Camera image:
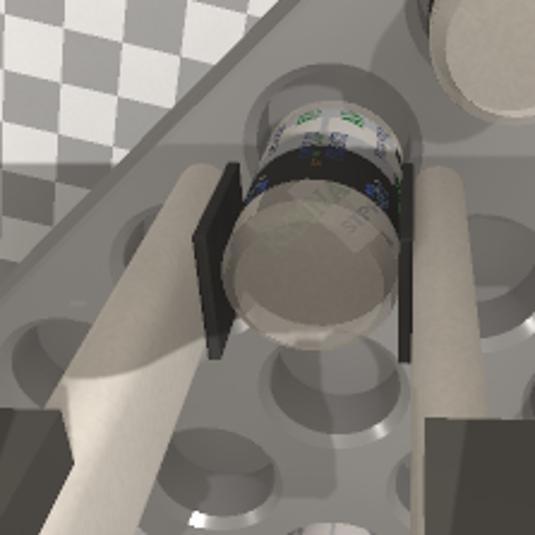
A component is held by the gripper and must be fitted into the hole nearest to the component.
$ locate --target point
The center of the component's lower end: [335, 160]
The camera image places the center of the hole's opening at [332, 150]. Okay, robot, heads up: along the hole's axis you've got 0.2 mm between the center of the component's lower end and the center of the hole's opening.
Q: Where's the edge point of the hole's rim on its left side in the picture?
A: [255, 133]

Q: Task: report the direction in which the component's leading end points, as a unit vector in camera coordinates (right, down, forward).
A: [0.04, -0.47, 0.88]

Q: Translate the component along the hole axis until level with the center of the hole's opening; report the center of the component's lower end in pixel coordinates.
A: [335, 160]

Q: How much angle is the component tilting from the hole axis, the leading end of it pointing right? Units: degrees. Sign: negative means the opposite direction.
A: 0

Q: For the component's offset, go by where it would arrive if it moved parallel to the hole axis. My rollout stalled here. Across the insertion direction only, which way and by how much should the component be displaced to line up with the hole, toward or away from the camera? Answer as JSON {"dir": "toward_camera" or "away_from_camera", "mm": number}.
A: {"dir": "toward_camera", "mm": 2}
